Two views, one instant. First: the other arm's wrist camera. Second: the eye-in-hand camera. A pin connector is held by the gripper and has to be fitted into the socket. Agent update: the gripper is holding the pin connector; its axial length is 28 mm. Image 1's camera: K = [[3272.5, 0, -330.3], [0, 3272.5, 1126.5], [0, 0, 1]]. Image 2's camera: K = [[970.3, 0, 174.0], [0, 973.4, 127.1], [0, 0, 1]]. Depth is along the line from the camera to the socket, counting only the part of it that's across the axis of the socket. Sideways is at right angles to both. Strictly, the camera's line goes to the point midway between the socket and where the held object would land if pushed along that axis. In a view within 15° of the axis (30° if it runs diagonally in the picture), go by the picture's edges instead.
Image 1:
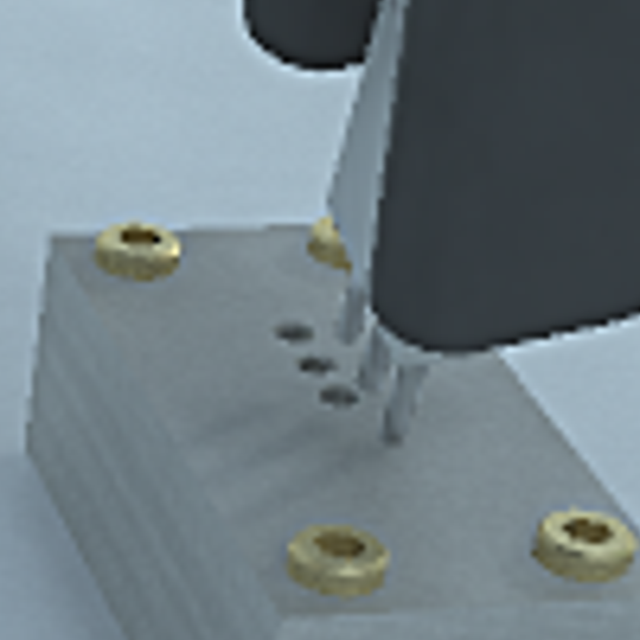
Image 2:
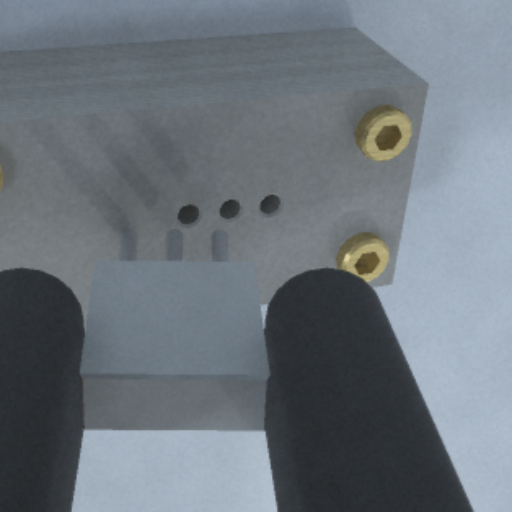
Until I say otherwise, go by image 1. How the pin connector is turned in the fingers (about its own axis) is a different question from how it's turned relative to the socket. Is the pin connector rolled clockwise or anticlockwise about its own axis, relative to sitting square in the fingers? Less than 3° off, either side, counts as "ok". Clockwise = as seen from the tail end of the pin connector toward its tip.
ok

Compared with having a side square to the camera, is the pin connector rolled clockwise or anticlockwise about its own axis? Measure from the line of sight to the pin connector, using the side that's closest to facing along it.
Anticlockwise

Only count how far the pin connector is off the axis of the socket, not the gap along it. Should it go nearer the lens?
No

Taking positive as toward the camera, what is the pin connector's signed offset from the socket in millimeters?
+6.3 mm

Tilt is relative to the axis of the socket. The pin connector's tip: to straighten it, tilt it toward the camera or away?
Toward, by 17°.
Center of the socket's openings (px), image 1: (315, 363)
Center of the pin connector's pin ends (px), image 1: (369, 384)
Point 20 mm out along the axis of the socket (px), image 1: (361, 100)
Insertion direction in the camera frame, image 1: [-0.04, 0.77, 0.64]
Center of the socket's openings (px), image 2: (230, 210)
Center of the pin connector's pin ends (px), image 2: (174, 236)
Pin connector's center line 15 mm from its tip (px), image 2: (174, 315)
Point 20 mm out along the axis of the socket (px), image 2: (302, 314)
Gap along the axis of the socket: 2.0 mm
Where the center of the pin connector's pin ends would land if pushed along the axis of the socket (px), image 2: (169, 227)
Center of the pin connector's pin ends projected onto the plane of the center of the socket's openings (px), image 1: (364, 409)
